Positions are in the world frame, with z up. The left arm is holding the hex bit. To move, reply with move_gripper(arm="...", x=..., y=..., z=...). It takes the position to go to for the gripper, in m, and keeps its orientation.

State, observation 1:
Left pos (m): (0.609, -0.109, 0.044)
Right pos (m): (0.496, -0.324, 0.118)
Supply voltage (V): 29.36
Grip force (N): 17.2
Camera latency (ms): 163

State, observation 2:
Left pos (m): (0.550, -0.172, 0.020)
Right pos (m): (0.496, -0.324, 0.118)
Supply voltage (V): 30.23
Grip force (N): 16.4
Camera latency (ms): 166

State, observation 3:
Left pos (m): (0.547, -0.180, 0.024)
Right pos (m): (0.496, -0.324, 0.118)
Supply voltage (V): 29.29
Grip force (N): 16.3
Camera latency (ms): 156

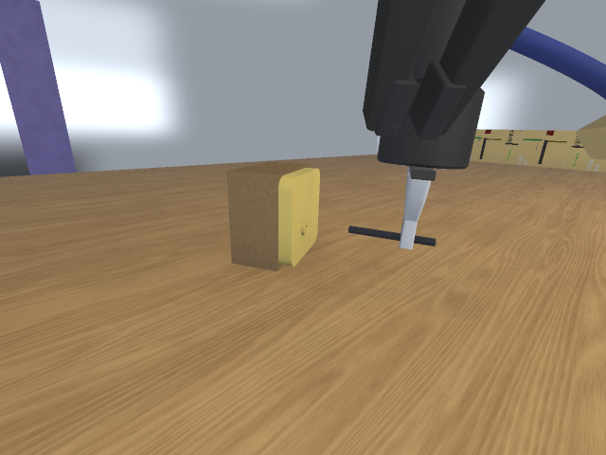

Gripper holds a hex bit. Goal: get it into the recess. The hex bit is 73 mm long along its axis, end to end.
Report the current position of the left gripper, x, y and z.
(0.547, -0.180, 0.024)
